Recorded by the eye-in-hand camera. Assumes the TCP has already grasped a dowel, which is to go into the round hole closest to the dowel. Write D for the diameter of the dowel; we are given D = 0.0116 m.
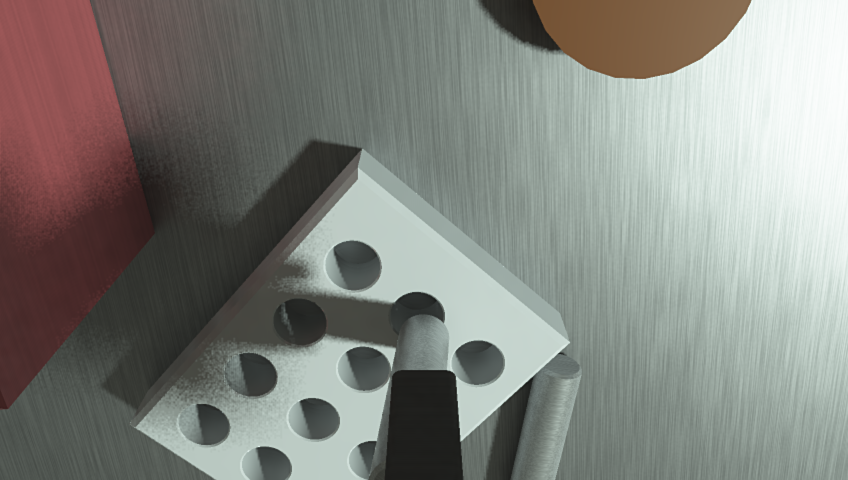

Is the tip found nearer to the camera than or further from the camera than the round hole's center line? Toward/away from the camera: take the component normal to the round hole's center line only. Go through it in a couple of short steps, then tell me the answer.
Tip at (424,335), round hole at (416,316)
Gap along the axis ≈ 2.4 mm
Pushed straight in, it lands at (424,330)
Its miss has a component of 13.8 px further from the camera
Scale that way ≈ 3.78 px/mm
Offset = 13.8 / 3.78 = 3.7 mm
Answer: further
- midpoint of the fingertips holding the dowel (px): (424,420)
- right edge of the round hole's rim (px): (443,316)
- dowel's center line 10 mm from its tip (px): (421,356)
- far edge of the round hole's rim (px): (416,339)
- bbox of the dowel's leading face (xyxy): [402, 316, 445, 354]
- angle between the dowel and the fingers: 4°
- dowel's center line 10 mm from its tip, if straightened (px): (424,358)
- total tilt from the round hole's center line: 5°
